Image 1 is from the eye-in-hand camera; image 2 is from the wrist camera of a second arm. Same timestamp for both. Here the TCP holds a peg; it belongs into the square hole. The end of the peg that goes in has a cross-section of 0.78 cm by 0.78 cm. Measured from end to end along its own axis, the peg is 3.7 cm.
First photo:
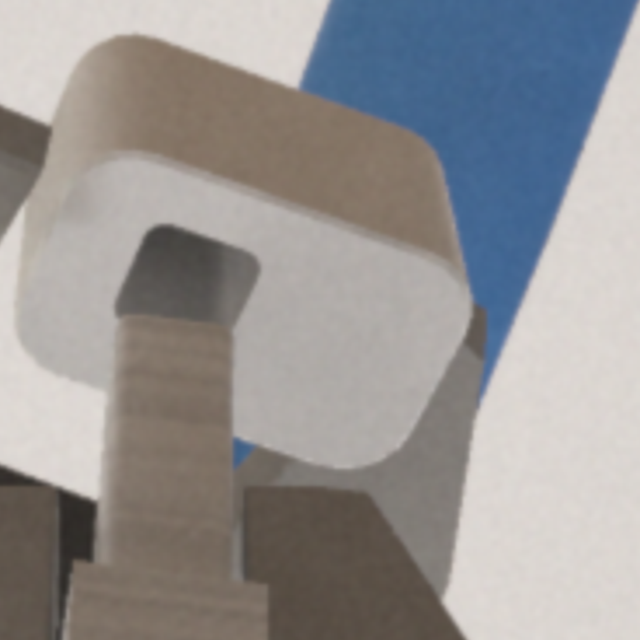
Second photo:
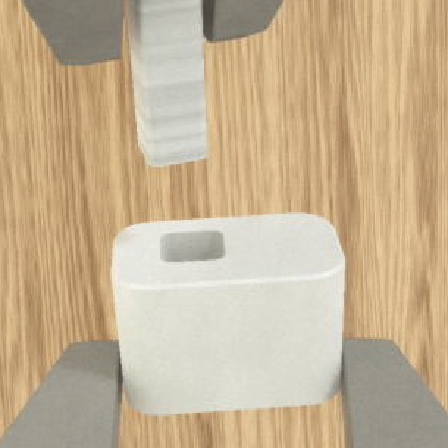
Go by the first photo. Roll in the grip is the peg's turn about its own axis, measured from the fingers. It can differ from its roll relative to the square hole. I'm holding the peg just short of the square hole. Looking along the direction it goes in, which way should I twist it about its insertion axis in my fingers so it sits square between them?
Counterclockwise

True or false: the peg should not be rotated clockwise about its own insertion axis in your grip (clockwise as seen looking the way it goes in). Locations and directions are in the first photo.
True

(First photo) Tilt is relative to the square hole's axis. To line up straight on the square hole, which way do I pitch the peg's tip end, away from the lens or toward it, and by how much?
Away from the lens, 6°

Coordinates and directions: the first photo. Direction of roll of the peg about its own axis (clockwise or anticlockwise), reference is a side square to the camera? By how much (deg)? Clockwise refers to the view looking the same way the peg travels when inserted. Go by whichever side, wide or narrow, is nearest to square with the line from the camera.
6 deg clockwise

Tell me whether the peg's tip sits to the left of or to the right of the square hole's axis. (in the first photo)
left

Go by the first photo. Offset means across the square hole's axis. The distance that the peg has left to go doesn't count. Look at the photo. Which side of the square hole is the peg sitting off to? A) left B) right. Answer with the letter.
A

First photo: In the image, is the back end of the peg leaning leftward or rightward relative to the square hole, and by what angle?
Leftward, 2°

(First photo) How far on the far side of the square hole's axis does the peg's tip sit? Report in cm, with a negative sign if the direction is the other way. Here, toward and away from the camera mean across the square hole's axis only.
-0.2

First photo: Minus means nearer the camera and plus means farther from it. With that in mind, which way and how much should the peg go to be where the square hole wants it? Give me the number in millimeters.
+2 mm

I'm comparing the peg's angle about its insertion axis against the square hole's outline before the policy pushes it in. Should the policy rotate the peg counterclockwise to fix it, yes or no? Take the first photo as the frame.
No.

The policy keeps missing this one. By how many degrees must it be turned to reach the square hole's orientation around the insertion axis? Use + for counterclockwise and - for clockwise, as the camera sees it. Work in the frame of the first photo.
-14°

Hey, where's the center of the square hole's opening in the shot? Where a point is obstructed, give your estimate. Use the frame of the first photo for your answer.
(186, 289)

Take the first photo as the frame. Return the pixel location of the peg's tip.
(169, 366)

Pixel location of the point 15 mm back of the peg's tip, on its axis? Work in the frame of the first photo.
(163, 514)

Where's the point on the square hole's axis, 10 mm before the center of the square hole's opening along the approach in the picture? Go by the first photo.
(187, 361)

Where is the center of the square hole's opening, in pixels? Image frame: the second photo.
(192, 246)

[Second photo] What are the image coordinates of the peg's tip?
(172, 149)

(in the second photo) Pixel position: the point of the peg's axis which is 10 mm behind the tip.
(167, 76)

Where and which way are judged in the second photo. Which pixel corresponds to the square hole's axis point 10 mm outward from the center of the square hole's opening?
(187, 178)

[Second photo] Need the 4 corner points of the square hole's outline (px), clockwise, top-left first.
(159, 233), (222, 229), (226, 259), (160, 263)

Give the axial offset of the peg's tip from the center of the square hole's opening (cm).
1.4

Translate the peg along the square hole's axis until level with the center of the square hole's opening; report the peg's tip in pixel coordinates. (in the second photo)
(178, 243)

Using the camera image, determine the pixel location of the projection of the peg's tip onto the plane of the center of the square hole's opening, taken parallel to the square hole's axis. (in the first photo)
(169, 267)

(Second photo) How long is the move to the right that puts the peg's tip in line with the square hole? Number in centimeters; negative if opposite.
+0.2
